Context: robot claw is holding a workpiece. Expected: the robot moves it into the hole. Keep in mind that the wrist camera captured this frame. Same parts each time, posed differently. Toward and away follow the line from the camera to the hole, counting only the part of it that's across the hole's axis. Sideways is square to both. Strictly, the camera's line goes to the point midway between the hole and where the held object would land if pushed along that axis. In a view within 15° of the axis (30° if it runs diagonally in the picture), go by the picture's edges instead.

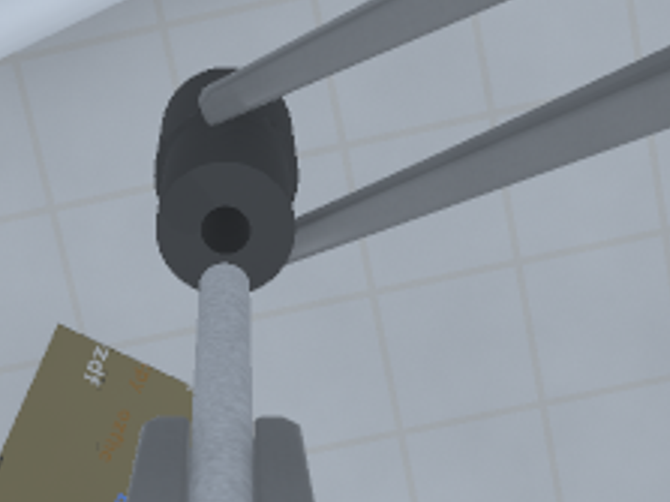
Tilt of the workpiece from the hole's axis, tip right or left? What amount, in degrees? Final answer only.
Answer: 0°

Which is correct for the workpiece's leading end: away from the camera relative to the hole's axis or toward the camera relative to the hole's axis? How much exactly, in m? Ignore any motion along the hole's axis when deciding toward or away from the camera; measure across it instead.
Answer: away, 0.0035 m

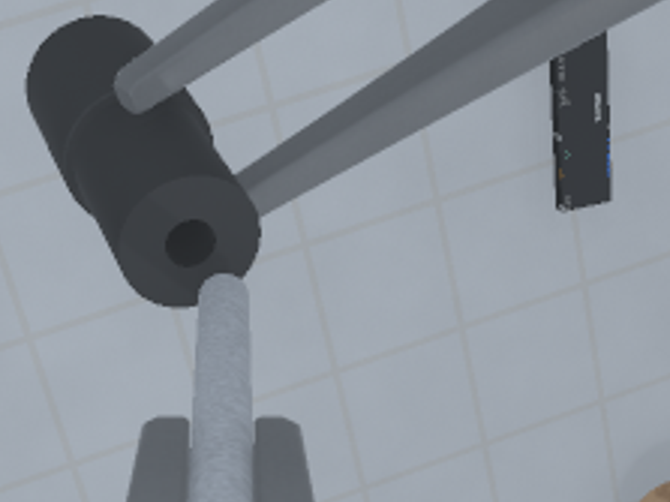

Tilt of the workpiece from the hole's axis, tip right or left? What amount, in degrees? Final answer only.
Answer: right, 11°

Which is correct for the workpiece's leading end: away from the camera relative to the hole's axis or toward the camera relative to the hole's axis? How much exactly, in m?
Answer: away, 0.0077 m

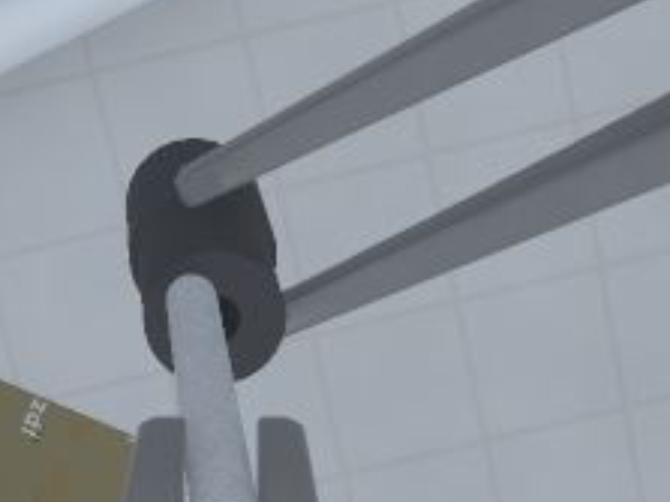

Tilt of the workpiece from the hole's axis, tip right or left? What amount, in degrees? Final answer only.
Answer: 0°

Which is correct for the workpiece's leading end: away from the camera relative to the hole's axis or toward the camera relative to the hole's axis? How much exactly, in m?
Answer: toward, 0.0049 m

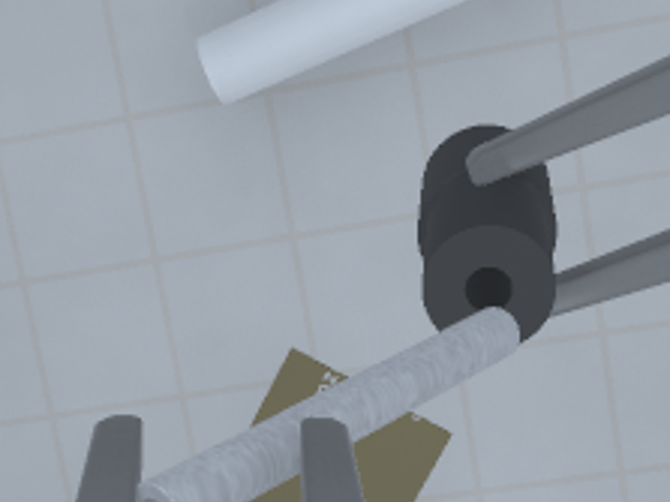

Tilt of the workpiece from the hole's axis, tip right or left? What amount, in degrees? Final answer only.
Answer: right, 32°

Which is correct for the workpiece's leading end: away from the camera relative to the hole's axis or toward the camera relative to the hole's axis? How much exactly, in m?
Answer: toward, 0.0050 m

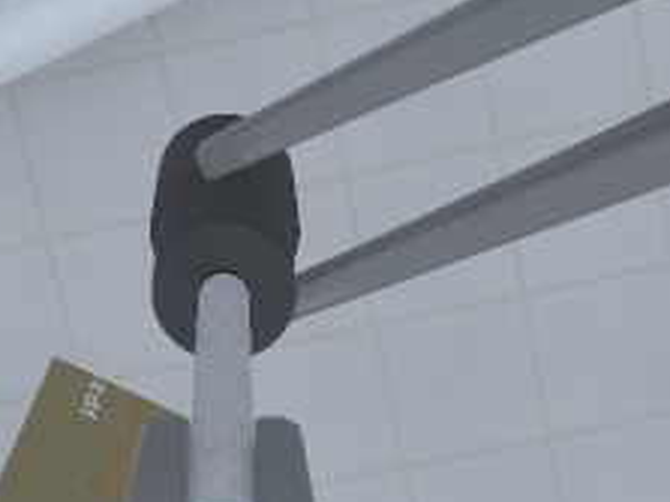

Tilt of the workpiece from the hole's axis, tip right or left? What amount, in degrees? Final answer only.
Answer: 0°

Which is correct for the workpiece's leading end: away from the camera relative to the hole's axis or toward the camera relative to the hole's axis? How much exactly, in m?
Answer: 0.0000 m

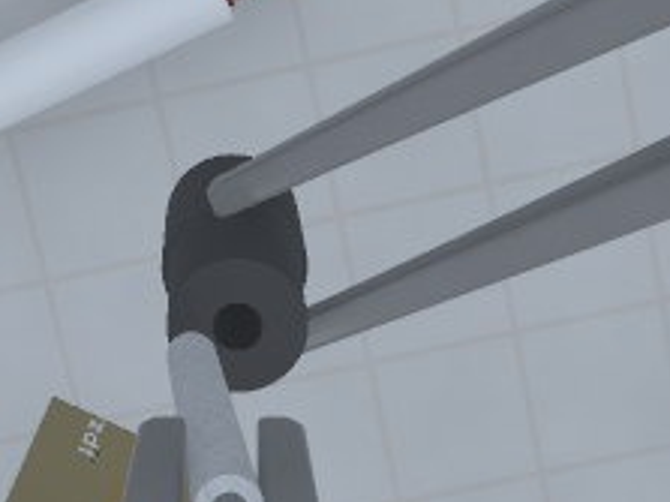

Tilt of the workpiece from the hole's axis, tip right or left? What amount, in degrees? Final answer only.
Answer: left, 4°

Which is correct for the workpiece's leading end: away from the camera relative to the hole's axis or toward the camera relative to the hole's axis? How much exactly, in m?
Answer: away, 0.0021 m

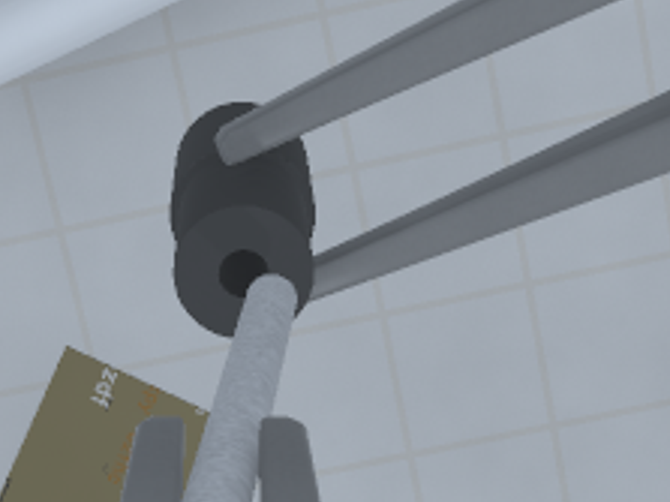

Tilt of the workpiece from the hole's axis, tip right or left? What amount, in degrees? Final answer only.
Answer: right, 7°

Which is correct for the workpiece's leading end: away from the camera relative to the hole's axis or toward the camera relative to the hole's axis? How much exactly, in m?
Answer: away, 0.0003 m

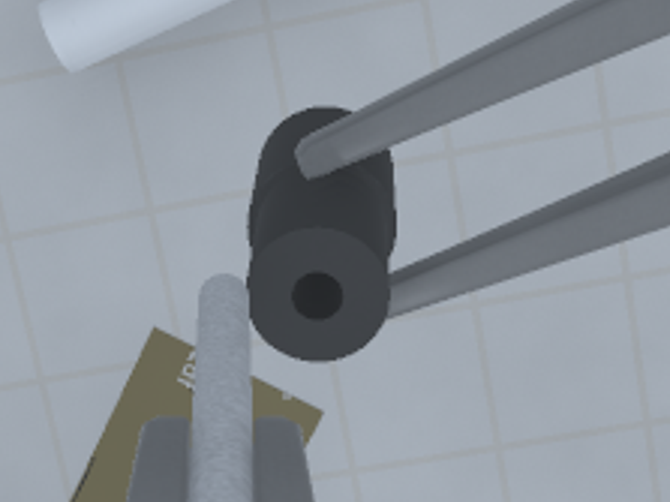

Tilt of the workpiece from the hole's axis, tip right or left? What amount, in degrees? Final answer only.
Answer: left, 4°
